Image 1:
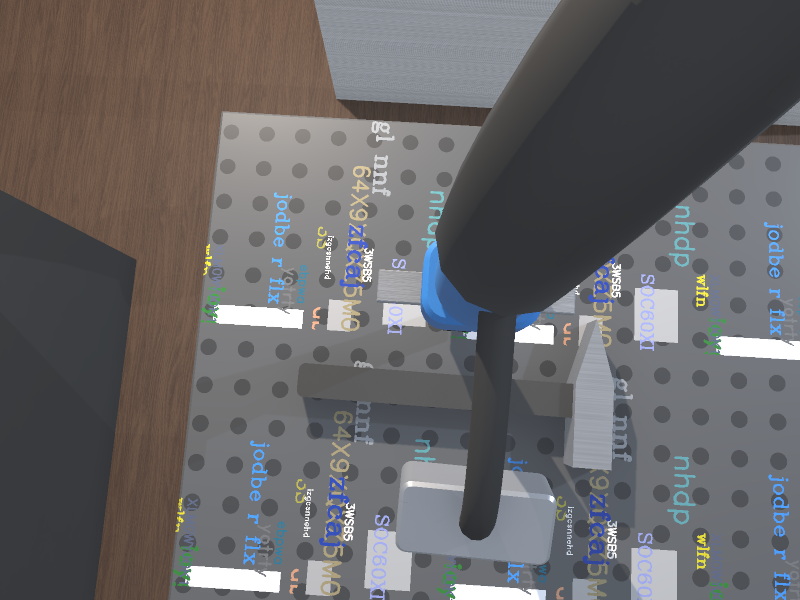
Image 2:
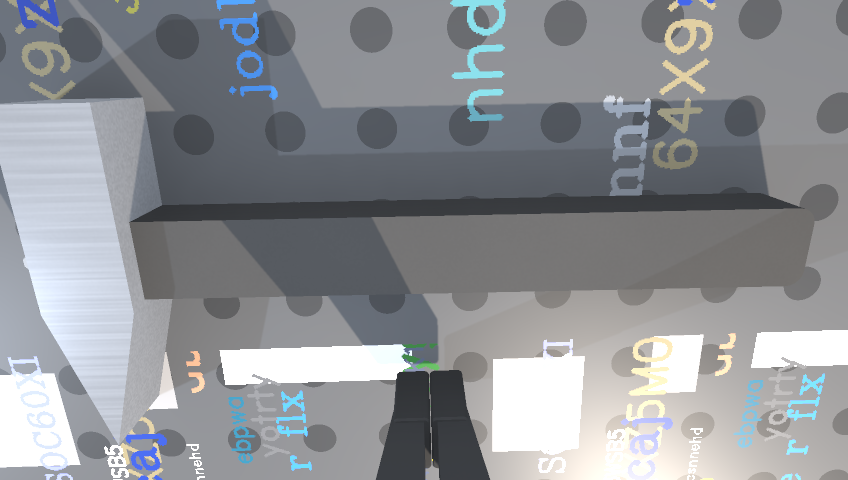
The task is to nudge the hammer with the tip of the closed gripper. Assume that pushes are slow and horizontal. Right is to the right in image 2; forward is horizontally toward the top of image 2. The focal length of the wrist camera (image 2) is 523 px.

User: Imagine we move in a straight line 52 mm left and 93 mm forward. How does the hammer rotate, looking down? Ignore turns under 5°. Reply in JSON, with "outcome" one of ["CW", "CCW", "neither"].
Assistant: {"outcome": "CCW"}

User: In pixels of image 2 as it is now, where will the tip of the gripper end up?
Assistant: [226, 78]

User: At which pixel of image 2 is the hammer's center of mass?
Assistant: [143, 243]

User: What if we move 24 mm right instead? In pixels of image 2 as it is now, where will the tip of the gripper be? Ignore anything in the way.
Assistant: [508, 392]
